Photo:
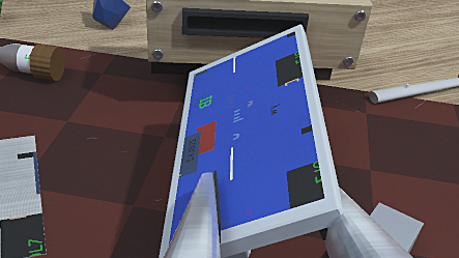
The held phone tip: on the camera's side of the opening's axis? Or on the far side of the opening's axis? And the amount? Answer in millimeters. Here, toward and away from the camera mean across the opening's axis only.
Far side, 2.9 mm
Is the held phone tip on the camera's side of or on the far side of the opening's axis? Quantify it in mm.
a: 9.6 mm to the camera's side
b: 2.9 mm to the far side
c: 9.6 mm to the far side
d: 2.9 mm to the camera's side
b
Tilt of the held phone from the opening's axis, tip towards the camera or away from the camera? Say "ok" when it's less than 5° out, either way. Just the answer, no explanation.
ok
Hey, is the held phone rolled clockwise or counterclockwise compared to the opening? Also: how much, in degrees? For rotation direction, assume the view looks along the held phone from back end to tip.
Counterclockwise, 30°
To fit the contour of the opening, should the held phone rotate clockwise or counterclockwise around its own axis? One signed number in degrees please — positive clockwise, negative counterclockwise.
30
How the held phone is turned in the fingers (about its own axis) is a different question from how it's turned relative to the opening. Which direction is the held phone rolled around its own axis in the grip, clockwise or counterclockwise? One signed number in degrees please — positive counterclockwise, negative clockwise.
27
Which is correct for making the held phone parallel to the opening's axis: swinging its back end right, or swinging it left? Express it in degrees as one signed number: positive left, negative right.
-4
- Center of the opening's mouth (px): x=245, y=25
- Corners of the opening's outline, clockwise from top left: x=187, y=15, x=303, y=20, x=300, y=35, x=186, y=30
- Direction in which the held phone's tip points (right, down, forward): [0.04, -0.67, 0.74]
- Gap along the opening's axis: 25.4 mm
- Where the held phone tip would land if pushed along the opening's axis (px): x=241, y=32
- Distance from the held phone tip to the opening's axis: 3.7 mm
